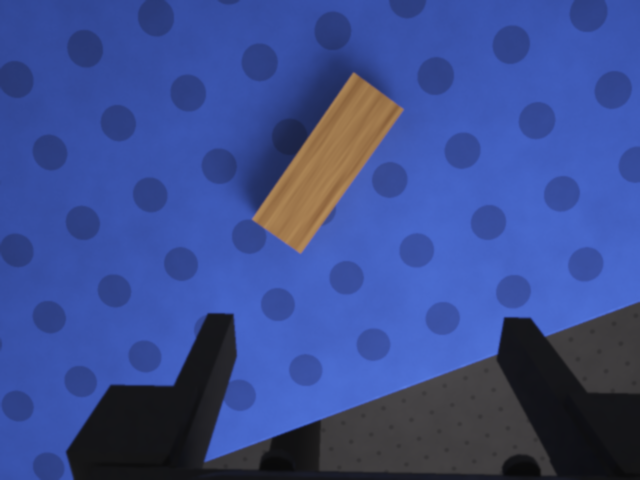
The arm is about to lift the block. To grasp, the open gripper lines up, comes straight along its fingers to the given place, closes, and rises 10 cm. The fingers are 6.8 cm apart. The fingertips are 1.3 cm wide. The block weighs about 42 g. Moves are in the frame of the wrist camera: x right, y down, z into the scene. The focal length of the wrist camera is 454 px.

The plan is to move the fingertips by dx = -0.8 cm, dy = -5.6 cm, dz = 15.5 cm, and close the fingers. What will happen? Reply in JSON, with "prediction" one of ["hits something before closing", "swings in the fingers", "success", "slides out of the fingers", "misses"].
{"prediction": "hits something before closing"}

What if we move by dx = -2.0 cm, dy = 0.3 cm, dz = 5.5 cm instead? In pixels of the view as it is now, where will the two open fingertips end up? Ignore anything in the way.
(209, 311) and (388, 314)

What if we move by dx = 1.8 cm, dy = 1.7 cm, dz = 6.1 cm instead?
(310, 344) and (484, 346)

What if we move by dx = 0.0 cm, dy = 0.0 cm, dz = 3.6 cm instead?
(255, 311) and (457, 314)

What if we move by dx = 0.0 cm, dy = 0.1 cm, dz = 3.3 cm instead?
(254, 315) and (460, 318)
